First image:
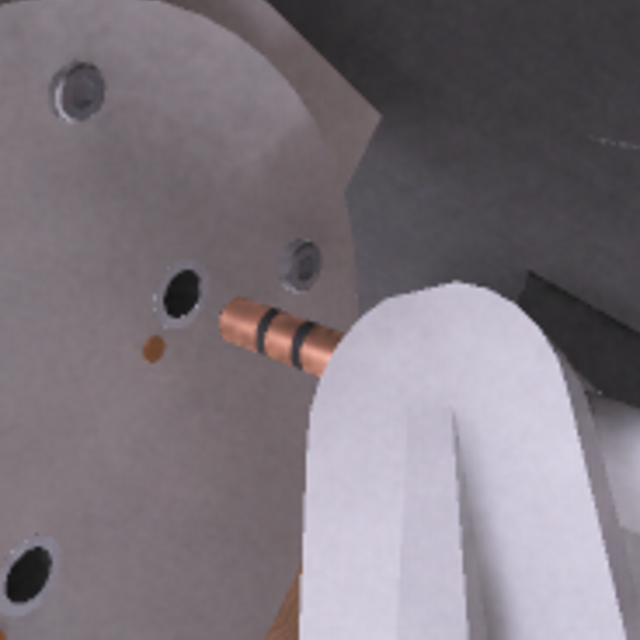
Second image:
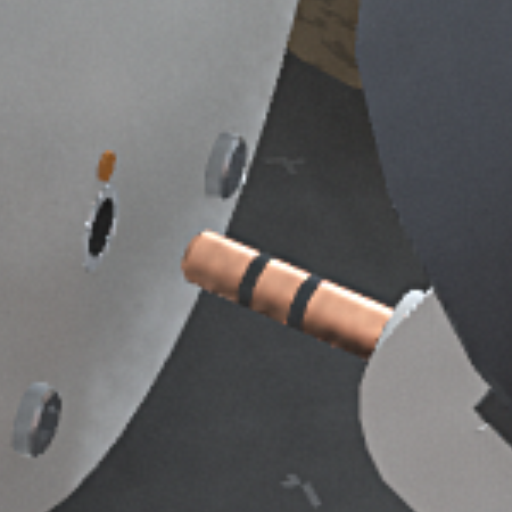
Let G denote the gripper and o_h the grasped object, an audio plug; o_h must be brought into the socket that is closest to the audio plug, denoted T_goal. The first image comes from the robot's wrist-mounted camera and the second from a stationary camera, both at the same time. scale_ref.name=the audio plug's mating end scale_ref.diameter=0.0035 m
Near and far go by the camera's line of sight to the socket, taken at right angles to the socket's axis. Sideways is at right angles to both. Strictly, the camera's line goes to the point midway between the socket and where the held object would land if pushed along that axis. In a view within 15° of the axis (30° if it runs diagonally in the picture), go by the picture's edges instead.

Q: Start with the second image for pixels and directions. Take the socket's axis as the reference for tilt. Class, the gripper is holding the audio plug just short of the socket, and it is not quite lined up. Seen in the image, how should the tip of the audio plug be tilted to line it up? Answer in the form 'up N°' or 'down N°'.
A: down 8°
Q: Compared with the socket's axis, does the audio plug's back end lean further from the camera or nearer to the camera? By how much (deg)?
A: nearer, 2°
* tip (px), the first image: (229, 316)
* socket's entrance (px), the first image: (182, 293)
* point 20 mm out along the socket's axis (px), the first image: (352, 378)
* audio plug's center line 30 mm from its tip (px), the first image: (572, 444)
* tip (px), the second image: (191, 252)
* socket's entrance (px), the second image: (100, 227)
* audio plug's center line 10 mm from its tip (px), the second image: (334, 315)
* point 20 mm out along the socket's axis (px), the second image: (405, 310)
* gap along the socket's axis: 6.1 mm
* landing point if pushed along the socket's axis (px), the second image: (100, 228)
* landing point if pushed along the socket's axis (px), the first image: (182, 293)
